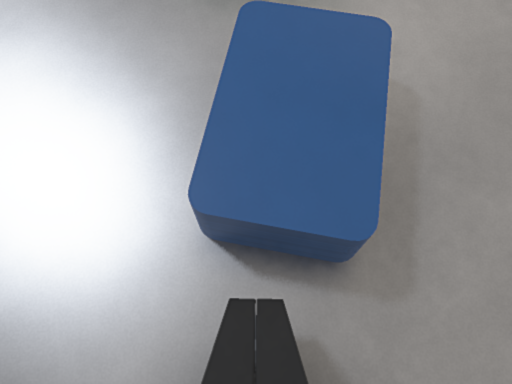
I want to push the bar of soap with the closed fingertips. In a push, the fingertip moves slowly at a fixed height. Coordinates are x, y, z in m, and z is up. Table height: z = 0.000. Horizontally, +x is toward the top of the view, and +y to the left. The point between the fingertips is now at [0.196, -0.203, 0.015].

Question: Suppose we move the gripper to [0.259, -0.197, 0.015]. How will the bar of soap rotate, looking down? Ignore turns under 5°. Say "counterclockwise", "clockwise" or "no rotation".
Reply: clockwise

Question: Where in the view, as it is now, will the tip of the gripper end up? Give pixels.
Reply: [241, 150]

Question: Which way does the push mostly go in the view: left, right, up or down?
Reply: up

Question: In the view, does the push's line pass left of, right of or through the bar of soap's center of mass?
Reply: Left of it
